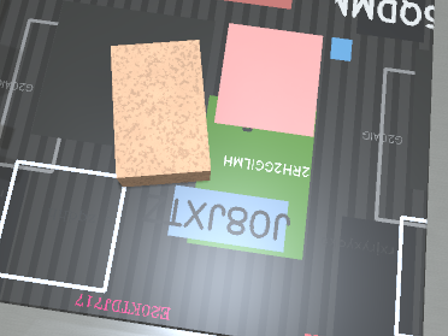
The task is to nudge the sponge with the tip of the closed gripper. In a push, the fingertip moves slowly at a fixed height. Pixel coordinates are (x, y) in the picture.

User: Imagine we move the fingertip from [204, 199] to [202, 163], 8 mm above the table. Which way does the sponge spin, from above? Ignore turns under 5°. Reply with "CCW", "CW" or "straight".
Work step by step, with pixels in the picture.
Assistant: In the picture, it goes mostly up.
The center of mass is at [160, 114].
The push's line passes right of the center of mass.
Pushing up, right of the center of mass, turns it counterclockwise.
Answer: CCW
